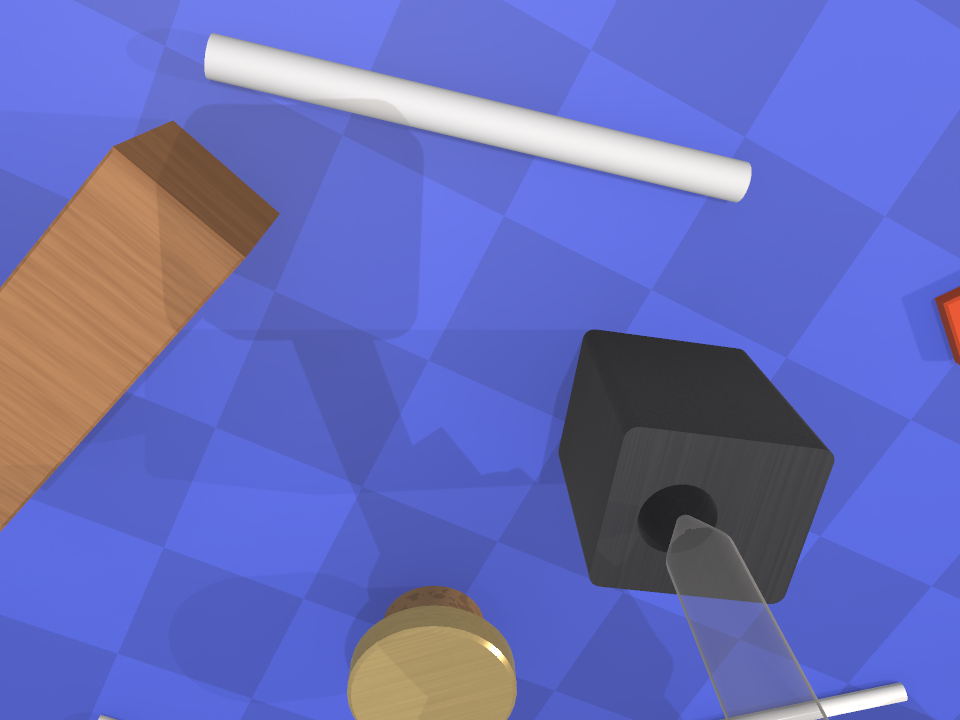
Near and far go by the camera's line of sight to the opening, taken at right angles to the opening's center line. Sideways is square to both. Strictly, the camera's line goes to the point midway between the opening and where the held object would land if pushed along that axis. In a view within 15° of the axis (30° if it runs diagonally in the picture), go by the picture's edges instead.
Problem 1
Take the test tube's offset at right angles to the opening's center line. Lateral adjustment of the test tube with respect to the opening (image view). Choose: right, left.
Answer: Left
